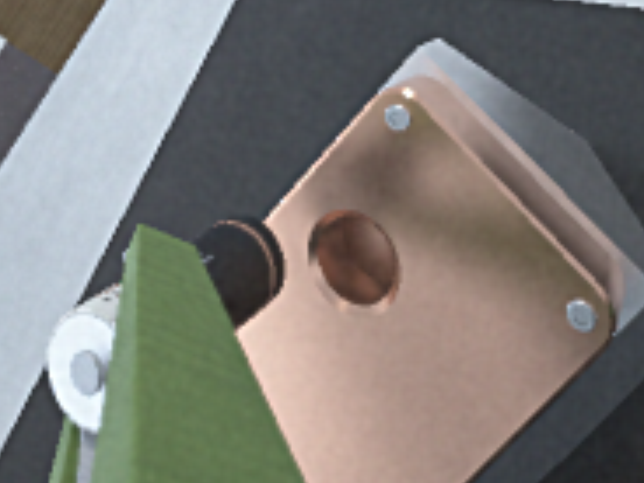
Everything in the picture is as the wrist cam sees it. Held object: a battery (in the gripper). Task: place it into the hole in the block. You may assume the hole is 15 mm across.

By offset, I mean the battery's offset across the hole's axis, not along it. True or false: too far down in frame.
False
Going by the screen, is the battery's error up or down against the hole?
The error is up on the screen.
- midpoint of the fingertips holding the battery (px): (134, 308)
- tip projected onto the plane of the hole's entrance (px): (296, 225)
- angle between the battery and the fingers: 33.4°
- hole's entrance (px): (352, 262)
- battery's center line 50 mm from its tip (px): (89, 371)
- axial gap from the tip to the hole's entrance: 22.3 mm
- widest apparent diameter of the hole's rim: 95 px
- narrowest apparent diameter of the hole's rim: 73 px
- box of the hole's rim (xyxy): [314, 217, 392, 308]
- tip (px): (247, 259)
